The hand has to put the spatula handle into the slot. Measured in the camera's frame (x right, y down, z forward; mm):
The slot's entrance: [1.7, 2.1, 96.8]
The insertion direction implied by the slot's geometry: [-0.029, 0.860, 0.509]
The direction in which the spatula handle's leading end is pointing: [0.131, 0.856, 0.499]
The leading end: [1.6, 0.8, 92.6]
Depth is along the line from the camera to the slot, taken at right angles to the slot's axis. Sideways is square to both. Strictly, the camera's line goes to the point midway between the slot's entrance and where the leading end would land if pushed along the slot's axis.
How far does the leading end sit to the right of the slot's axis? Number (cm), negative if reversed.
-0.01

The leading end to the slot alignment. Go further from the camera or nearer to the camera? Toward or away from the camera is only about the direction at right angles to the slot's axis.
further

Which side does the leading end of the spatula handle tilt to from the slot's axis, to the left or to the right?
right
